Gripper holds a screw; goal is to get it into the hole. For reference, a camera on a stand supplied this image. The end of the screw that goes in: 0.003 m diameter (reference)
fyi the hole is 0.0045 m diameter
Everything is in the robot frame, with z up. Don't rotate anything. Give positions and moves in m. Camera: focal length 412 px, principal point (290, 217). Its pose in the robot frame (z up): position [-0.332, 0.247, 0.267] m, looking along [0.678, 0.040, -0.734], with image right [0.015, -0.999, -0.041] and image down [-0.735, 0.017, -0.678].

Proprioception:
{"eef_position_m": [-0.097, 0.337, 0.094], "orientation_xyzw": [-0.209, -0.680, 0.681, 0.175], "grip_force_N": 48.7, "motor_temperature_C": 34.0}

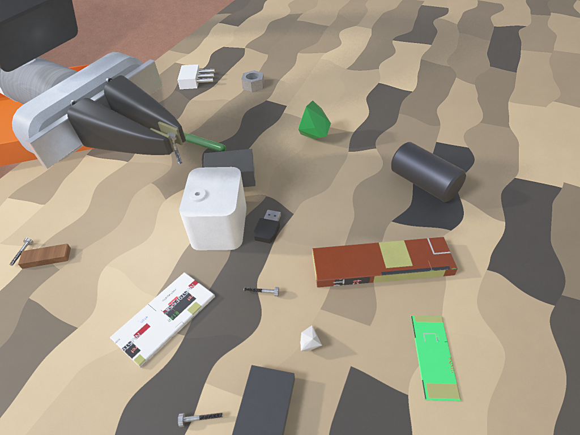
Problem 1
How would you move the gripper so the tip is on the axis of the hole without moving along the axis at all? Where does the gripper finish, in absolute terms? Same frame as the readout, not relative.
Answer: [-0.102, 0.329, 0.094]
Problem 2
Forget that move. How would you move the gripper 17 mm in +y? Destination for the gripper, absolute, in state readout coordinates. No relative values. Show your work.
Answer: Now at [-0.097, 0.337, 0.094]
Move by [0.000, 0.017, 0.000]
x: -0.097 + 0.000 = -0.097
y: 0.337 + 0.017 = 0.354
z: 0.094 + 0.000 = 0.094
=> [-0.097, 0.354, 0.094]
